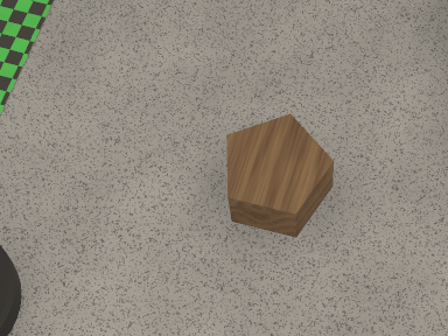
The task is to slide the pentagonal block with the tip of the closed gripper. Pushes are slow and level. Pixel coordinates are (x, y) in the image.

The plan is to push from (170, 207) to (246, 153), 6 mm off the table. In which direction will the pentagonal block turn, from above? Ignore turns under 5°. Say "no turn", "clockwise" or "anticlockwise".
clockwise
